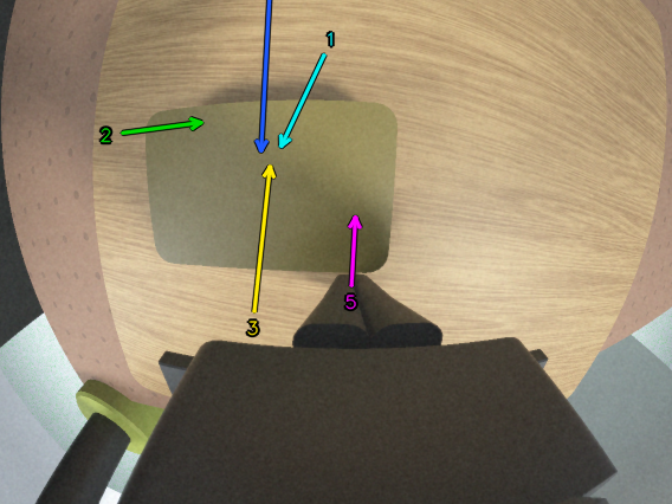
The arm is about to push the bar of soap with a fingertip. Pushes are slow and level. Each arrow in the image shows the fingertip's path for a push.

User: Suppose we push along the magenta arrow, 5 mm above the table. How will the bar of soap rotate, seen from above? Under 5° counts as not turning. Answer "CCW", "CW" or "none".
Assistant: CCW
